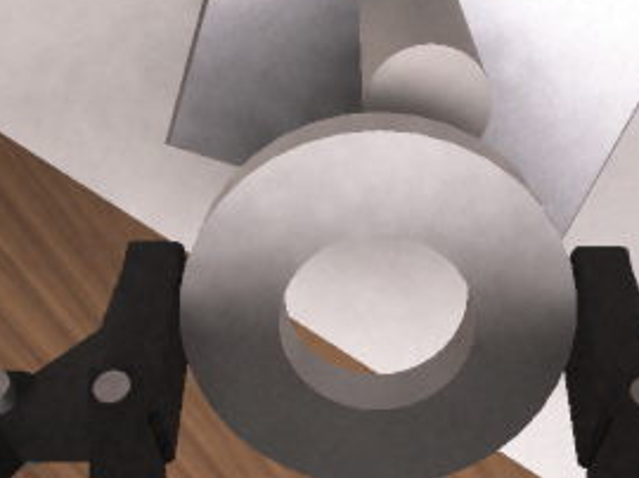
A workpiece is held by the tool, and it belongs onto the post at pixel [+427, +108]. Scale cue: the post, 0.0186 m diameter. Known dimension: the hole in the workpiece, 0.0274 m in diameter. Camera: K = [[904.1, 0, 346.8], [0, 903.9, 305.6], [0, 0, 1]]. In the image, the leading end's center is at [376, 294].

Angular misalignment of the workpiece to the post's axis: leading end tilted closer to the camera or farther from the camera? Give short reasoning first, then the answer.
Leading end at [376, 294]
10 mm back along its center line: [377, 324]
If it were straight, that would be at [377, 334]
The difference has a component of 8.8 px closer to the camera
At about 5.79 px/mm, that's 8.8 / 5.79 = 1.5 mm
Its tail end leans asin(1.5 / 10) = 9° that way, so its leading end points farther from the camera
=> farther
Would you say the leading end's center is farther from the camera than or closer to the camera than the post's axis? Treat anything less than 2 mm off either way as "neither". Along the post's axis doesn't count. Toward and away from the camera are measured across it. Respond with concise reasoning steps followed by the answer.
Leading end at [376, 294], post at [427, 108]
Gap along the axis ≈ 10.7 mm
Pushed straight on, it lands at [374, 258]
Its miss has a component of 142.6 px farther from the camera
Scale that way ≈ 5.92 px/mm
Offset = 142.6 / 5.92 = 24.1 mm
=> farther
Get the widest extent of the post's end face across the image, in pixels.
130
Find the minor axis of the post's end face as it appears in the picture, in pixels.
121
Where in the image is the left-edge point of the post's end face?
[363, 115]
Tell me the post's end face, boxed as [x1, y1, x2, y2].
[363, 44, 492, 166]
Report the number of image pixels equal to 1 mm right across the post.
7.0
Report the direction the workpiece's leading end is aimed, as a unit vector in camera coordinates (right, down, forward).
[0.01, -0.43, 0.90]
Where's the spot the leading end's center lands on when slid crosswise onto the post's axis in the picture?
[433, 138]
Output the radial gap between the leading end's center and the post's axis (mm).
26.2
